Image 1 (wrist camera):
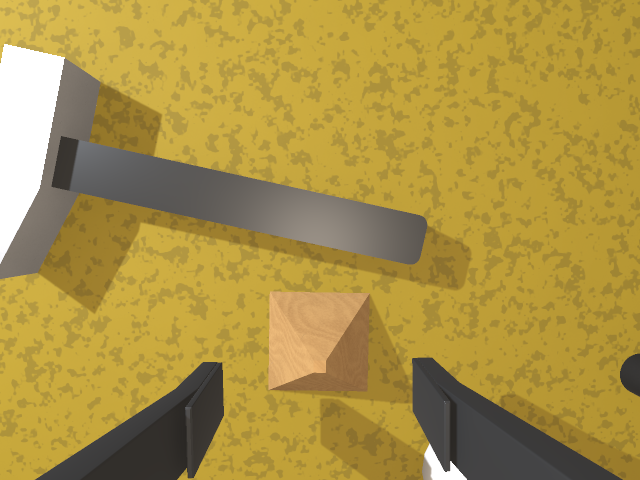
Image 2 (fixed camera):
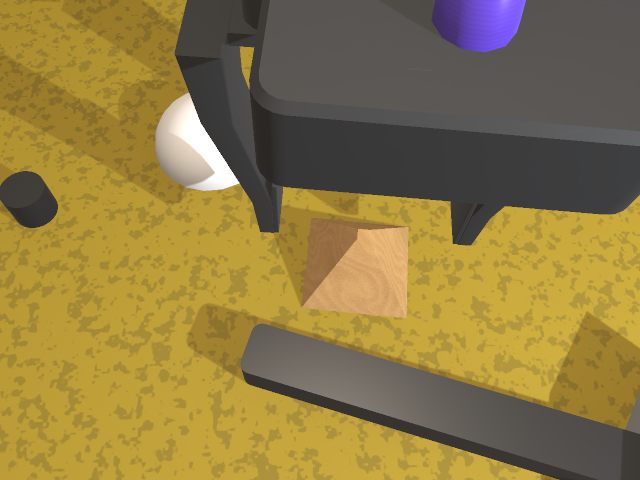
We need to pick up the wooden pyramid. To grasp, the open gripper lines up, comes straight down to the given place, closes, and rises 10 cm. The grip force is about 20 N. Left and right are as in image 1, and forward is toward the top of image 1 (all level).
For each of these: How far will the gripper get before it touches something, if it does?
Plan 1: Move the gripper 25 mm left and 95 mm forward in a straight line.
All the way
